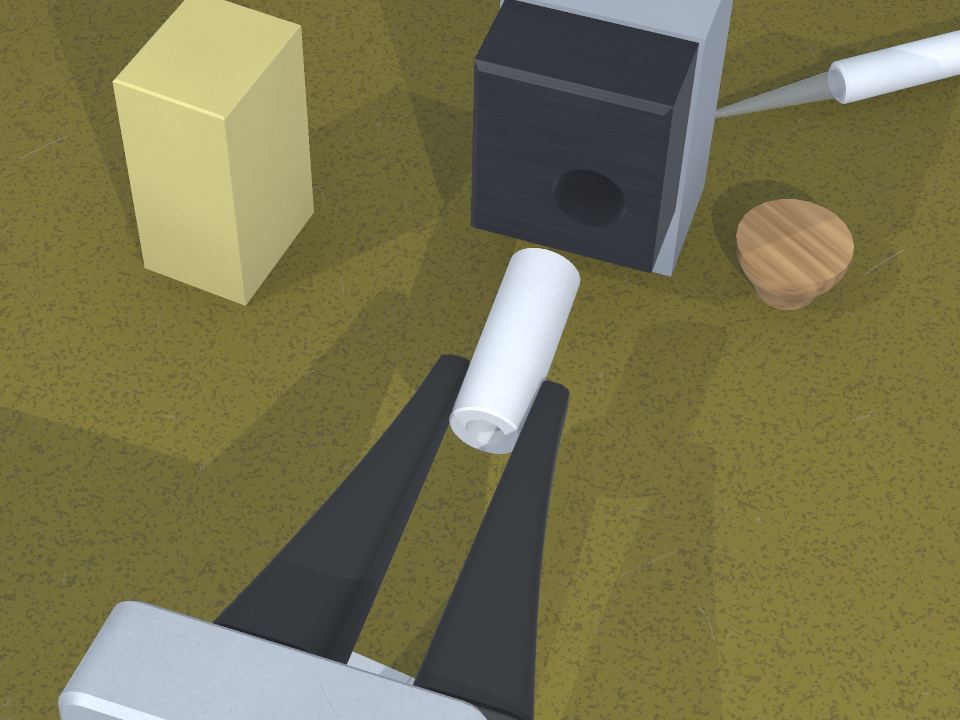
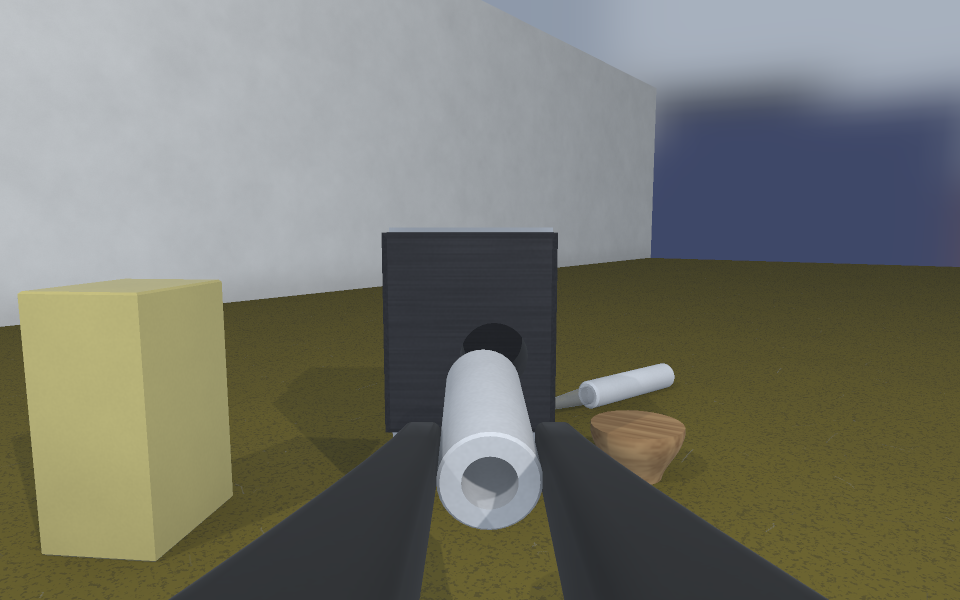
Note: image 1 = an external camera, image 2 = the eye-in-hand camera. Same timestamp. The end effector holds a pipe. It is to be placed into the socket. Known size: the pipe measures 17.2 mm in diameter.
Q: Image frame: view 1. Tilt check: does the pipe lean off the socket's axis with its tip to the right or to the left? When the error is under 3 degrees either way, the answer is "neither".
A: neither
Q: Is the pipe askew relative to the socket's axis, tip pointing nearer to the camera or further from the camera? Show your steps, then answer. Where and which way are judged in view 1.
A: Tip at [545, 272]
30 mm back along its center line: [507, 373]
If it were straight, that would be at [505, 365]
The difference has a component of 6.6 px further from the camera
At about 2.72 px/mm, that's 6.6 / 2.72 = 2.4 mm
Its rear end leans asin(2.4 / 30) = 5° that way, so its tip points nearer to the camera
Answer: nearer
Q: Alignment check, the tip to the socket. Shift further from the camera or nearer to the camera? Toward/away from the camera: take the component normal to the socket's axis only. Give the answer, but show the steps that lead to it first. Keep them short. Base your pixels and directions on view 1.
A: Tip at [545, 272], socket at [589, 198]
Gap along the axis ≈ 25.3 mm
Pushed straight in, it lands at [576, 199]
Its miss has a component of 6.1 px further from the camera
Scale that way ≈ 2.85 px/mm
Offset = 6.1 / 2.85 = 2.1 mm
Answer: nearer
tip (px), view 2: [482, 385]
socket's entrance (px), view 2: [494, 356]
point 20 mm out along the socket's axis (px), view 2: [495, 373]
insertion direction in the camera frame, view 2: [0.00, -0.13, 0.99]
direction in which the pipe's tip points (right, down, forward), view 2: [-0.02, -0.21, 0.98]
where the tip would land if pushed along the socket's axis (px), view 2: [482, 361]
